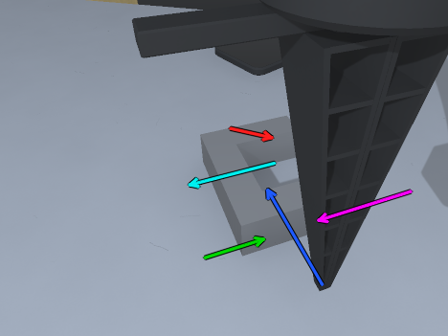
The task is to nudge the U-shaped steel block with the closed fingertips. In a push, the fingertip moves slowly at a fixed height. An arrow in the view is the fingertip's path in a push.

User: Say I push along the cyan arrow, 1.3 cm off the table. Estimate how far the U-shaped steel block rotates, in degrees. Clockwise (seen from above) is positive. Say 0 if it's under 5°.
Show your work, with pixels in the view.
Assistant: The push goes from (274, 163) to (190, 184).
In the view, it goes mostly left.
The center of mass is at (258, 178).
The push's line passes above the center of mass.
Pushing left, above the center of mass, turns it counterclockwise.
Answer: -16
